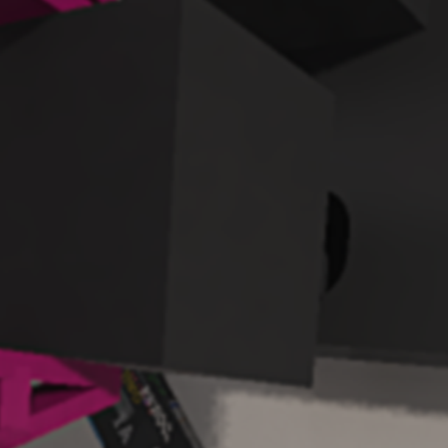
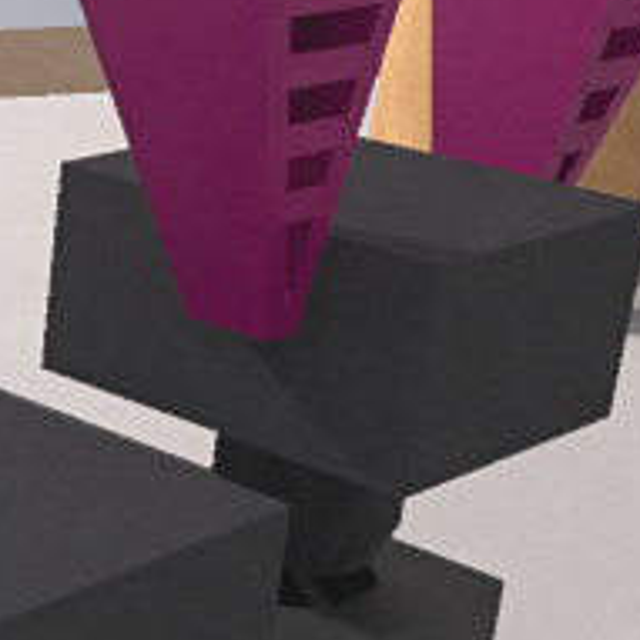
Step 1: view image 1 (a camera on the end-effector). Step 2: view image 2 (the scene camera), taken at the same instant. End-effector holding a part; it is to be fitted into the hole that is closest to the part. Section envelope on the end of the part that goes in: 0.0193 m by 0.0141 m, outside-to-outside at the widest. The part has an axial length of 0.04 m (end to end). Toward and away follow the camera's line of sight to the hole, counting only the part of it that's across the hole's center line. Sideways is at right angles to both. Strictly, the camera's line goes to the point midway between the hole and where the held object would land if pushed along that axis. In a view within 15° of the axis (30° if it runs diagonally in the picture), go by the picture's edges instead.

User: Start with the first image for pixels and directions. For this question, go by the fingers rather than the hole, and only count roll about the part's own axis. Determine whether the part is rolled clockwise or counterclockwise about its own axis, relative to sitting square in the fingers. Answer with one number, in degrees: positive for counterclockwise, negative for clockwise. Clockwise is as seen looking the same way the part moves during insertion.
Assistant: 0.0

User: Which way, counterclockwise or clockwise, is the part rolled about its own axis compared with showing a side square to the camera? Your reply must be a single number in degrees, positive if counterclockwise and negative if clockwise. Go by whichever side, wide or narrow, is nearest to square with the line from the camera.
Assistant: +13.0

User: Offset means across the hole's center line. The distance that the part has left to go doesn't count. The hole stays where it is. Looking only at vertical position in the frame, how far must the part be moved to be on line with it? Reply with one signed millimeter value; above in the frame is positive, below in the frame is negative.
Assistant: +5.2 mm

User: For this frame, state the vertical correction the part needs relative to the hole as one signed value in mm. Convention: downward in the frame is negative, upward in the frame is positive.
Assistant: +5.2 mm

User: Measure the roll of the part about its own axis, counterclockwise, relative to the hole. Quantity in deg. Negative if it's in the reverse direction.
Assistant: 0.0

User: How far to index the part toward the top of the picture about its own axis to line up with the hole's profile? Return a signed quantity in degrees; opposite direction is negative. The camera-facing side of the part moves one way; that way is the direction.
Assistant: 0.0
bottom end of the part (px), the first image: (293, 275)
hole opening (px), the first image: (296, 243)
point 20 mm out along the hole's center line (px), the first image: (194, 200)
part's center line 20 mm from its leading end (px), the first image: (191, 240)
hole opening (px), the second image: (266, 561)
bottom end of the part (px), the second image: (297, 547)
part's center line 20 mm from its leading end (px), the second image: (323, 371)
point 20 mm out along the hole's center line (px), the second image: (291, 385)
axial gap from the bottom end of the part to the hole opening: 0.2 mm
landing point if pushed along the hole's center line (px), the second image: (297, 549)
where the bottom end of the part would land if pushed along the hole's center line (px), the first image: (294, 276)
